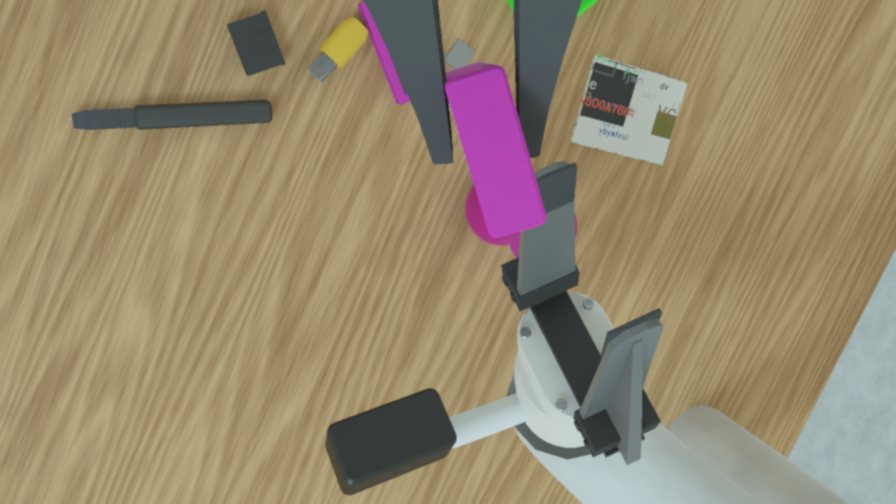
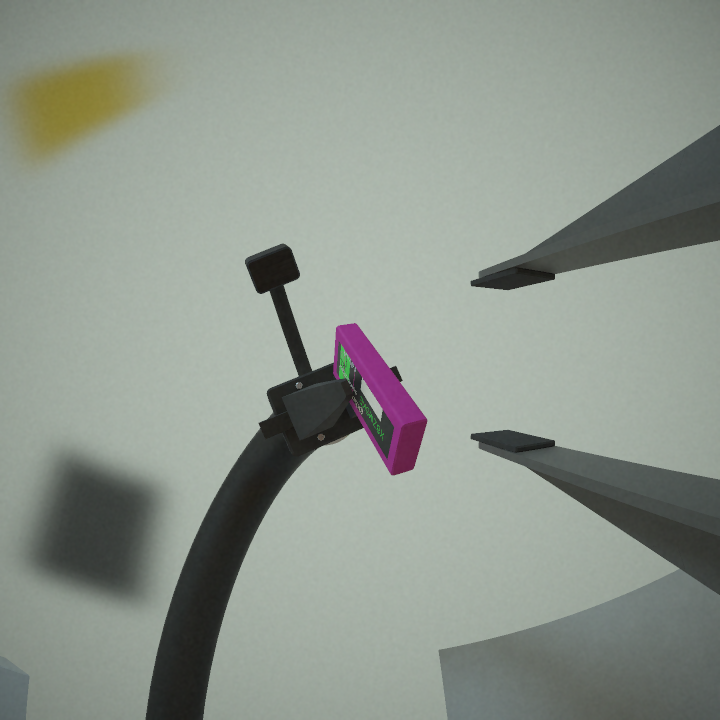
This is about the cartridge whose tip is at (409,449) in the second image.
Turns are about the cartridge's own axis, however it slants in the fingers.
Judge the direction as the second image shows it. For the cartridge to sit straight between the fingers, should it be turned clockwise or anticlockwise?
Anticlockwise

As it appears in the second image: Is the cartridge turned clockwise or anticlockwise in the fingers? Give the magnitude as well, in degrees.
13° clockwise

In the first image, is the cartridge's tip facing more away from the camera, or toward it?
Away

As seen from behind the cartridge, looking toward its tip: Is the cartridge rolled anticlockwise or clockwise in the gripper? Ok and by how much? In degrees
13° anticlockwise

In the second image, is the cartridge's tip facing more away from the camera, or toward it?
Toward

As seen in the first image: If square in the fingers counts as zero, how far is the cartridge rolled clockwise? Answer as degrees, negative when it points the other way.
-13
